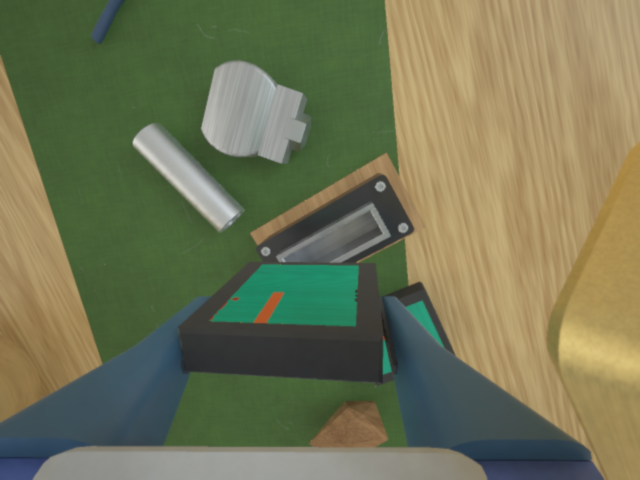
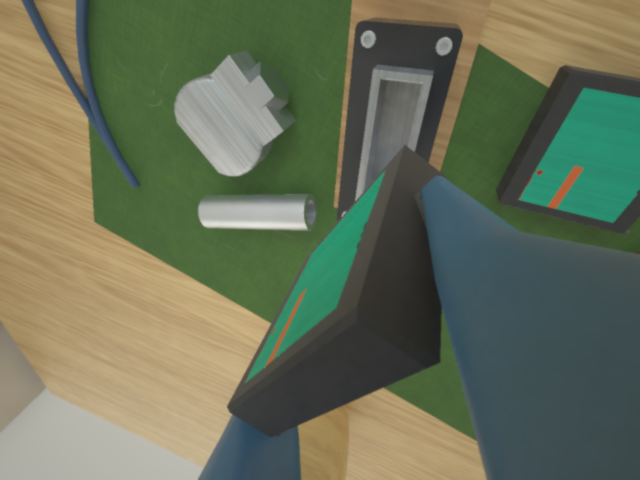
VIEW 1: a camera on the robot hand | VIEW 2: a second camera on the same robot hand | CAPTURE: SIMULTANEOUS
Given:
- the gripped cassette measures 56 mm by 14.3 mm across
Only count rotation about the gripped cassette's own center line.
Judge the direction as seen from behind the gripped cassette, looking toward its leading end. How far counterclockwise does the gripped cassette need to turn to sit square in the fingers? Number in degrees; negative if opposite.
-2

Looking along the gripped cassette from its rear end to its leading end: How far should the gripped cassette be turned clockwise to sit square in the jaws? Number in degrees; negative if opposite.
2
